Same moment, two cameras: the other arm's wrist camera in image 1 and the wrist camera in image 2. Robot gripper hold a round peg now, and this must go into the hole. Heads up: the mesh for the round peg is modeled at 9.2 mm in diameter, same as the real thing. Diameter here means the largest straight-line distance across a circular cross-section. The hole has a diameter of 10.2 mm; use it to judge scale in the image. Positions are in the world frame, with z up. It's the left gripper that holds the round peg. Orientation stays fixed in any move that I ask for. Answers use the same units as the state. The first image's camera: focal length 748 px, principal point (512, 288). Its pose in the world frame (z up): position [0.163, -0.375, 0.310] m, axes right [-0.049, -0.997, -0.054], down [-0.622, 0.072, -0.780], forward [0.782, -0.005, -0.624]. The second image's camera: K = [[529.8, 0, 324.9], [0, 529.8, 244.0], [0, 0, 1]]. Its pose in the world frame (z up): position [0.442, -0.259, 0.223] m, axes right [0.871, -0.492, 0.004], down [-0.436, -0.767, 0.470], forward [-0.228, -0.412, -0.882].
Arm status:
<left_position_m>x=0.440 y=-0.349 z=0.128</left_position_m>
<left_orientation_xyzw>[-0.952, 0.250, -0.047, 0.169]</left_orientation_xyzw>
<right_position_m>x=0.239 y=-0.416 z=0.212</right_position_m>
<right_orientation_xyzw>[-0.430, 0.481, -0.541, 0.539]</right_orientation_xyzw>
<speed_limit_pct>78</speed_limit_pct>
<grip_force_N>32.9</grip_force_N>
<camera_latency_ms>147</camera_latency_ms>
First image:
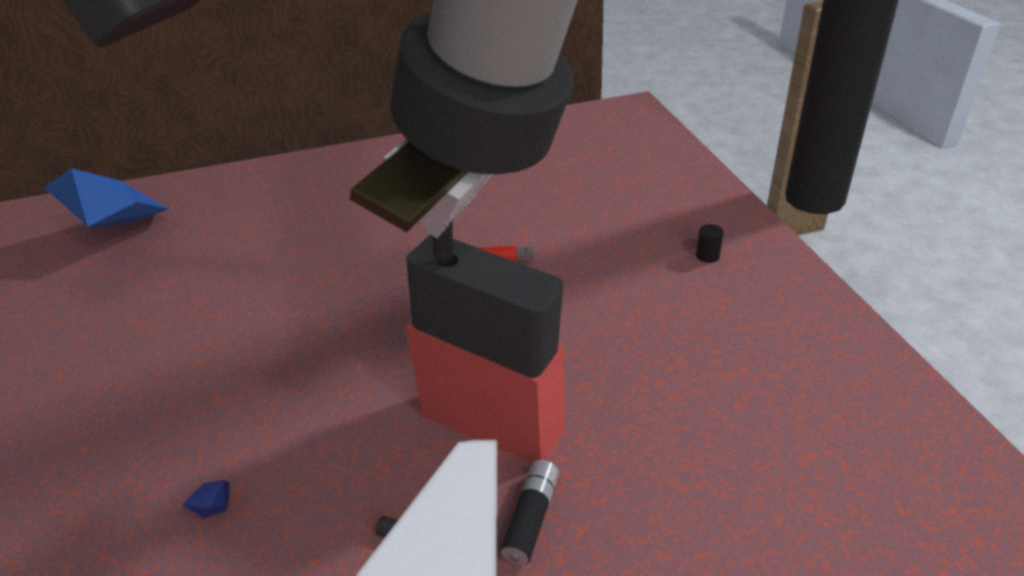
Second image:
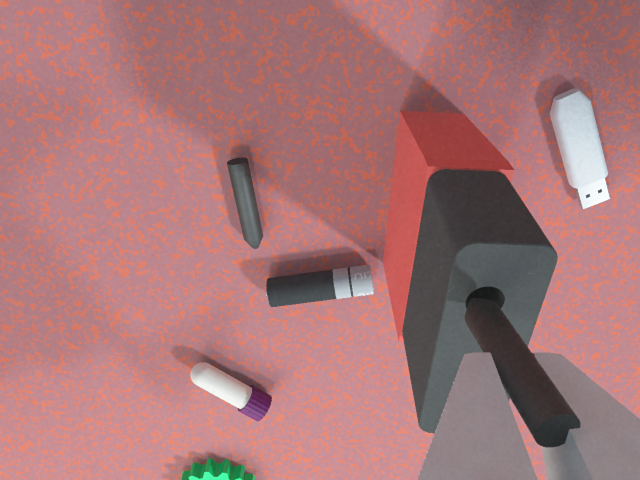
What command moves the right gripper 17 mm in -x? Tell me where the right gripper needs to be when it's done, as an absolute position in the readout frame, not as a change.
x=0.222 y=-0.416 z=0.212

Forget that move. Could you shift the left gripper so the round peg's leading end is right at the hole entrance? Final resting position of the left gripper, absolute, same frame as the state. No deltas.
x=0.443 y=-0.351 z=0.128
